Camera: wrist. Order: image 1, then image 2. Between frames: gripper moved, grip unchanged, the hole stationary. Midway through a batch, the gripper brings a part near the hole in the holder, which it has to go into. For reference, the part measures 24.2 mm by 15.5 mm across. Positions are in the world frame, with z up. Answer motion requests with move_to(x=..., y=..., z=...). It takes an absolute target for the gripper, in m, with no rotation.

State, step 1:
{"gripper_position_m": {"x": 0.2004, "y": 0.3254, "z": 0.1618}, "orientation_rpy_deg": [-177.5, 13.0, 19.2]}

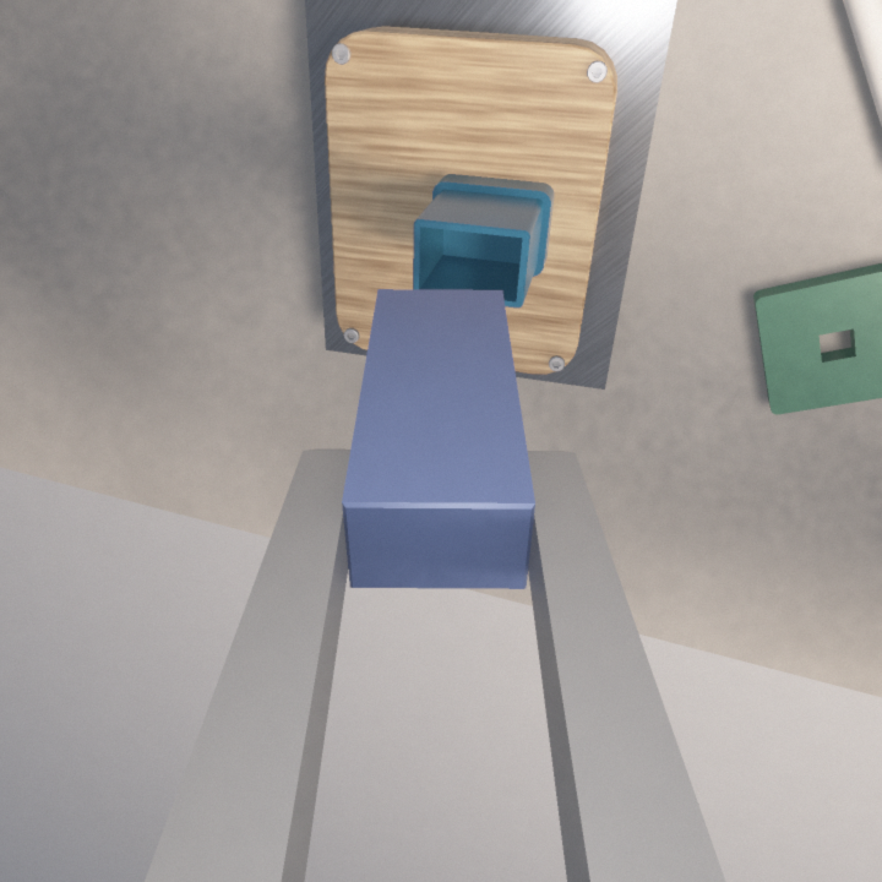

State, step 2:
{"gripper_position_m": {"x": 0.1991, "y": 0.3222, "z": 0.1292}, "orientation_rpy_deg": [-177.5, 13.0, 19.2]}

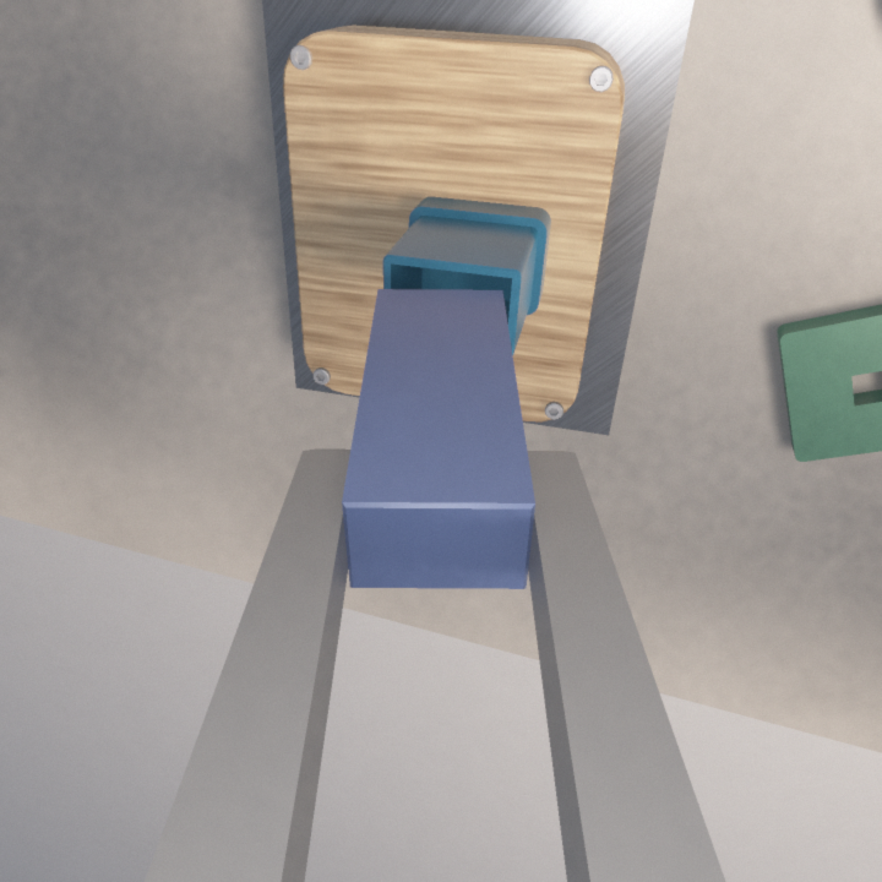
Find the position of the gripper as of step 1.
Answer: {"x": 0.2004, "y": 0.3254, "z": 0.1618}

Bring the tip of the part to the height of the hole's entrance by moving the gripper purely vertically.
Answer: move_to(x=0.1991, y=0.3222, z=0.1243)

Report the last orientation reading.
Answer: [-177.5, 13.0, 19.2]
